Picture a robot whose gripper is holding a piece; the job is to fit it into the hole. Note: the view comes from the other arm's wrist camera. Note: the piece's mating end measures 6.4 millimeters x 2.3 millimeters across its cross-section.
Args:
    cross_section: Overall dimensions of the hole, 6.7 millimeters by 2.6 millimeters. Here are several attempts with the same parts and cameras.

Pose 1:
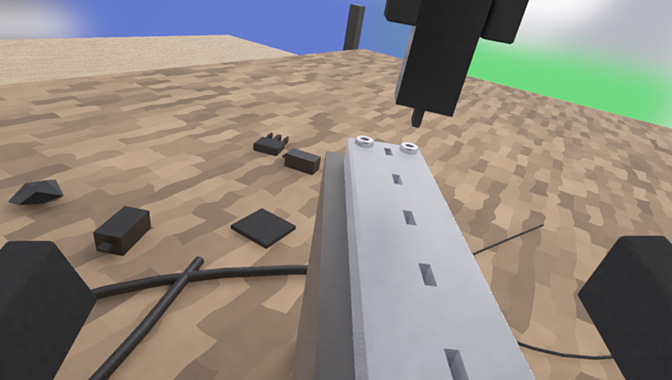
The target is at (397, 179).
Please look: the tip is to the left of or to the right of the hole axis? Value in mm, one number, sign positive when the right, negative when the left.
0.8
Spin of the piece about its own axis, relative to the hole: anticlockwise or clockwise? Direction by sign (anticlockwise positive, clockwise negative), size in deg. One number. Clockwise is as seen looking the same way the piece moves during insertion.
-8.3
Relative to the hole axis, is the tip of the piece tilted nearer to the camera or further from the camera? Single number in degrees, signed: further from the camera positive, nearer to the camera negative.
-2.9
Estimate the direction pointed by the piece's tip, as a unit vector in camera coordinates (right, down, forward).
[-0.20, 0.87, 0.45]

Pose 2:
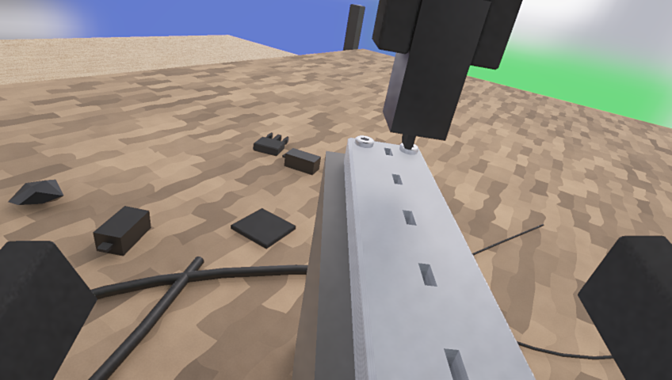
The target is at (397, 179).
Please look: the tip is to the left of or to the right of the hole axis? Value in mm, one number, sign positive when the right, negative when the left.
0.0
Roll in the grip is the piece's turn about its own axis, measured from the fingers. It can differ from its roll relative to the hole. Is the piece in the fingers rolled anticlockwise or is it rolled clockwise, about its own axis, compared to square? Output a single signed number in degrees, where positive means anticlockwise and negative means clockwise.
0.0
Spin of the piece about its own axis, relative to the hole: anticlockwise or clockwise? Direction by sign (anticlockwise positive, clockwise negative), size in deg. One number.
0.0
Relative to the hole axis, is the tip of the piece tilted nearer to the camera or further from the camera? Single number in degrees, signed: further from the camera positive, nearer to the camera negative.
0.0
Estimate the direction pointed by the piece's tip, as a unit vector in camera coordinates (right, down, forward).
[-0.16, 0.86, 0.49]

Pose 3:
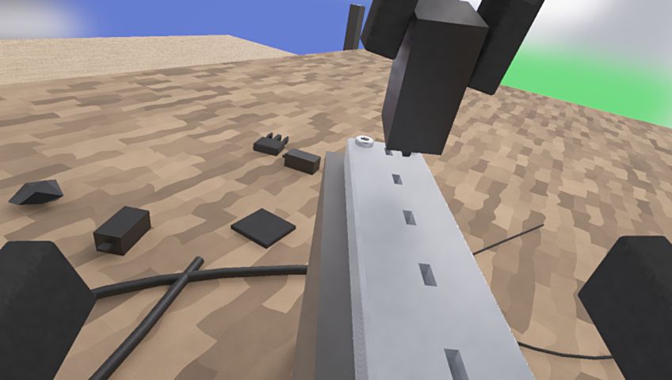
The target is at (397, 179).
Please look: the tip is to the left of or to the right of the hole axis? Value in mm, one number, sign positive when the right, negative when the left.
0.0
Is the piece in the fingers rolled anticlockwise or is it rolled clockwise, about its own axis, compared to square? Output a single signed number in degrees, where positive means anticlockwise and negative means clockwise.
2.6
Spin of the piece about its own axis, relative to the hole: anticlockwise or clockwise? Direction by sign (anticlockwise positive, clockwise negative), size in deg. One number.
0.4
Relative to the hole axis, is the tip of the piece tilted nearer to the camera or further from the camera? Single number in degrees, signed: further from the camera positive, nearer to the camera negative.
13.8
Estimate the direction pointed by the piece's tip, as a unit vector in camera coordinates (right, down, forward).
[-0.11, 0.72, 0.68]

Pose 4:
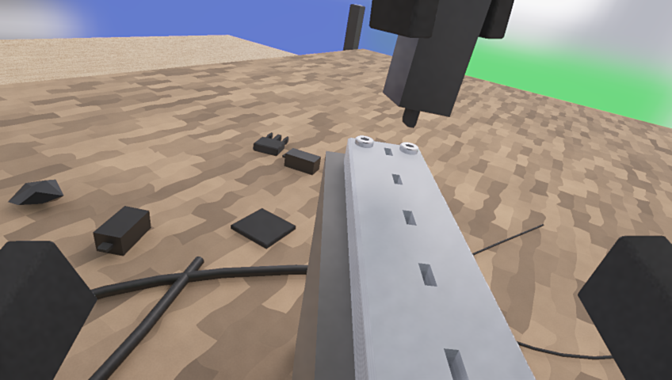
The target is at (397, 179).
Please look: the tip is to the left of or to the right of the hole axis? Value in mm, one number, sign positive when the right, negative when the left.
-1.1
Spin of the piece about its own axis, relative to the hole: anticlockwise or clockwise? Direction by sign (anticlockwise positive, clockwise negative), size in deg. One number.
6.7
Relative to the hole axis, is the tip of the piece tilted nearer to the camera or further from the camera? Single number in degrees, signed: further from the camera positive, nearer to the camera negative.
-4.7
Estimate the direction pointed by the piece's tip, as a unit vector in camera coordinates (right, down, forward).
[-0.22, 0.88, 0.42]

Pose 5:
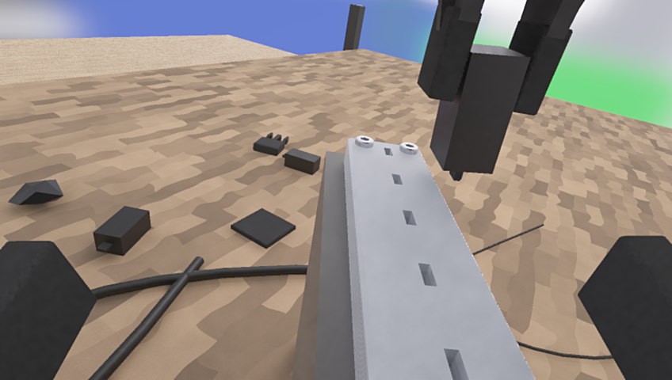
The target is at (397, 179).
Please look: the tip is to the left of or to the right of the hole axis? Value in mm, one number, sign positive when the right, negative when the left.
16.6
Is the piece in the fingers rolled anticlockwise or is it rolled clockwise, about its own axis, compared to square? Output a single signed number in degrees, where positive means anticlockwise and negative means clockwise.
0.0
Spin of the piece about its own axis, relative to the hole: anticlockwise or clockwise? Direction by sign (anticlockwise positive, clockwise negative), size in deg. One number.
0.0
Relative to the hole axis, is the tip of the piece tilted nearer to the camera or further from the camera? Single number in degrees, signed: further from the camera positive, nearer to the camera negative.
2.1
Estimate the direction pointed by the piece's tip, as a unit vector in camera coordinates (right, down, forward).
[-0.08, 0.86, 0.50]

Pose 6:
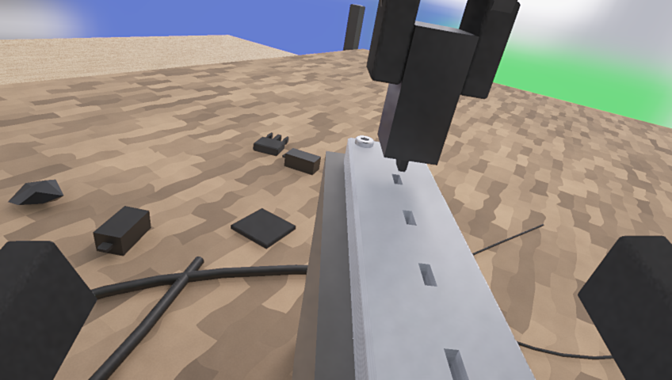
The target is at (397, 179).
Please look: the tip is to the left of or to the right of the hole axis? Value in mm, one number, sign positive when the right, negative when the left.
0.0
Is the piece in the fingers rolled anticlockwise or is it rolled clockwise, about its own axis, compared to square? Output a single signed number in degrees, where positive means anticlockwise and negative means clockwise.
0.0
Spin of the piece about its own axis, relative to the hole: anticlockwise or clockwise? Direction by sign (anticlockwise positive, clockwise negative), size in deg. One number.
0.0
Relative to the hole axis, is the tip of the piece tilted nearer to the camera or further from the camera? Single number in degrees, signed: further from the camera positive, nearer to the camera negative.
0.0
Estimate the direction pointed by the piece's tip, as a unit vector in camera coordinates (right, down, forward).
[-0.16, 0.86, 0.49]

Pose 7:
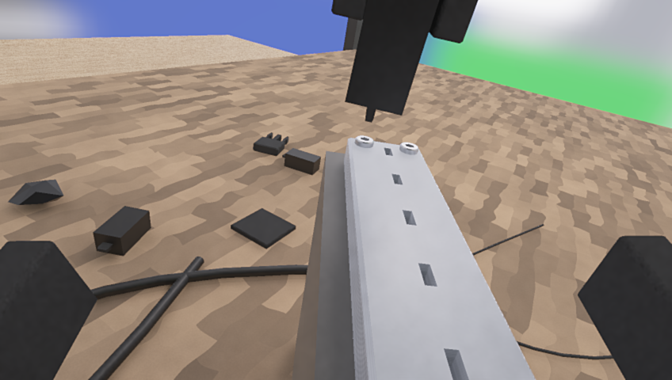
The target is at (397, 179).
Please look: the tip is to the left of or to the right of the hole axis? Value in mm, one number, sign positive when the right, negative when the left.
-12.3
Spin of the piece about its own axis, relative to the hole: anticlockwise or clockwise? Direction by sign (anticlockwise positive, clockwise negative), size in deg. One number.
-5.9
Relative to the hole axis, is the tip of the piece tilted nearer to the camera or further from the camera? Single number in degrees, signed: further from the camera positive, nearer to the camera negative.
4.4
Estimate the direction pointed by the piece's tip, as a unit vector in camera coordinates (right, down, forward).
[-0.21, 0.80, 0.56]

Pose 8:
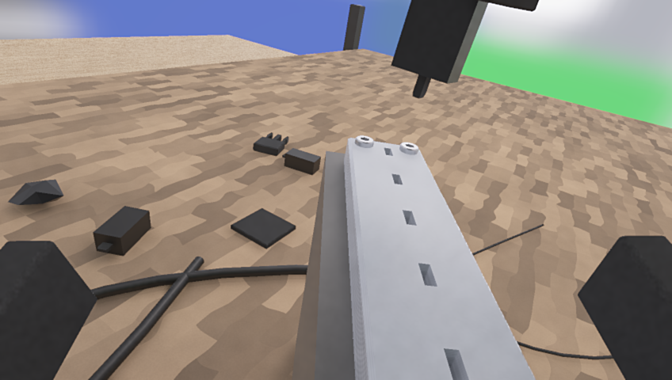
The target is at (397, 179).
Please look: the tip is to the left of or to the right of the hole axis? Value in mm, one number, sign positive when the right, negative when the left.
-0.4
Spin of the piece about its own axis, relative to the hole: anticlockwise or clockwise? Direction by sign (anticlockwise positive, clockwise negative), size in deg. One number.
-27.5
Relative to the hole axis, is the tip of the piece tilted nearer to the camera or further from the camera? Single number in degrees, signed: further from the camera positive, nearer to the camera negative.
-5.4
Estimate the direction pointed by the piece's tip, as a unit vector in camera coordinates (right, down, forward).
[-0.26, 0.87, 0.41]
